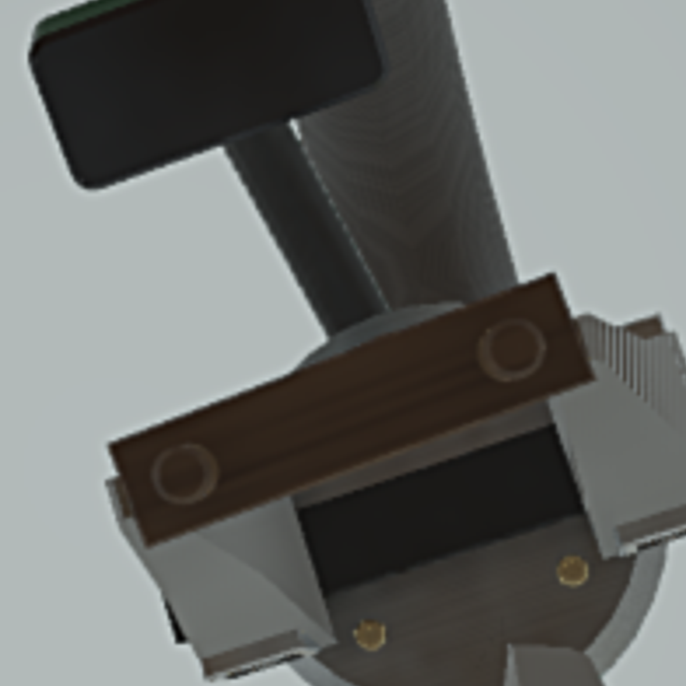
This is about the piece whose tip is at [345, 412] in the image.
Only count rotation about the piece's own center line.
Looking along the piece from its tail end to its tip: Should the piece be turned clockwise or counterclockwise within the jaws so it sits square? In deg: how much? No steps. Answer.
2° counterclockwise
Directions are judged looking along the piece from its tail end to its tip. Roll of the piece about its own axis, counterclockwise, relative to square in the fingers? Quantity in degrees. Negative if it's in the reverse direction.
-2
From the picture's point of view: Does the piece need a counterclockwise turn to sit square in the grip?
no
